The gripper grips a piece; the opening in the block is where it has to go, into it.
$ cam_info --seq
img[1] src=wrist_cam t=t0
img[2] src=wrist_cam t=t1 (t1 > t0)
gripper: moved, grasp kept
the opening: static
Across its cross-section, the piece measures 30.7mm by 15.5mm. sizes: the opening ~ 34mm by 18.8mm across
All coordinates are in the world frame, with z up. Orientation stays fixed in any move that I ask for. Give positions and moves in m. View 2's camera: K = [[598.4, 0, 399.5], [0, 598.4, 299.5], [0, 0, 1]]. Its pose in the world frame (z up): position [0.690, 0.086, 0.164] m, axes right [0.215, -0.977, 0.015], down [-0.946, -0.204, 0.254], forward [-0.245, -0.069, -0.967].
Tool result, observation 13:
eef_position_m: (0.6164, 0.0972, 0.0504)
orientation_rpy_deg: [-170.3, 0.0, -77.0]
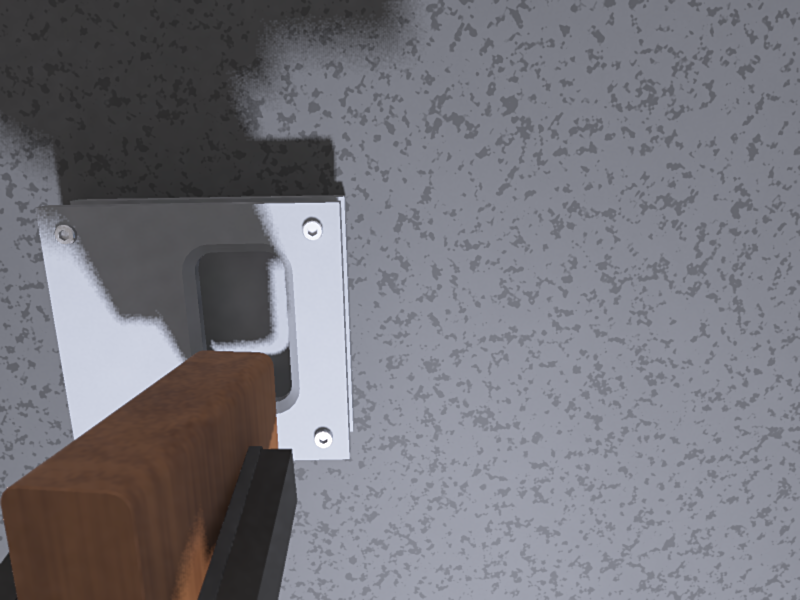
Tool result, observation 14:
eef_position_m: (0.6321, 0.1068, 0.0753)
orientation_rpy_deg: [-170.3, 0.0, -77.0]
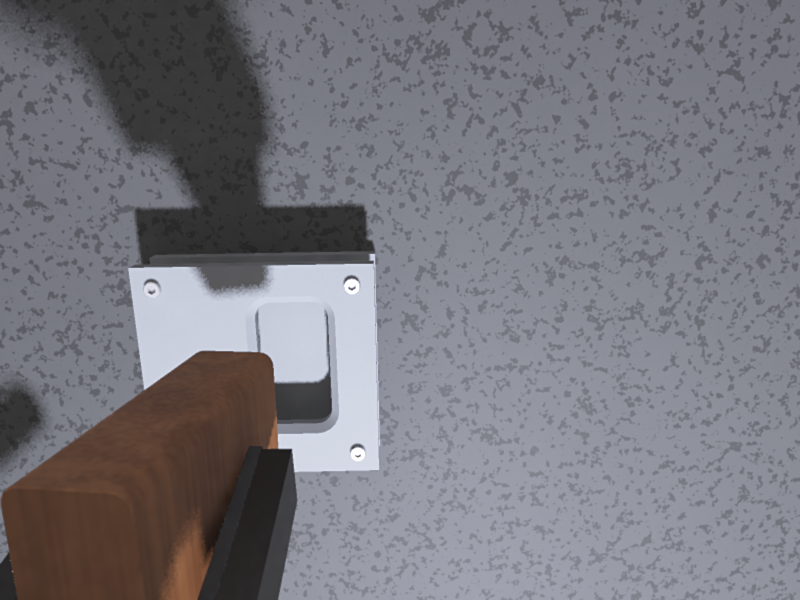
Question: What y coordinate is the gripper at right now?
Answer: 0.1068 m
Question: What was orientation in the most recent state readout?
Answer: [-170.3, 0.0, -77.0]
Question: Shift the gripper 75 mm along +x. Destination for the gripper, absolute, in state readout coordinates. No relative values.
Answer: (0.7071, 0.1068, 0.0753)
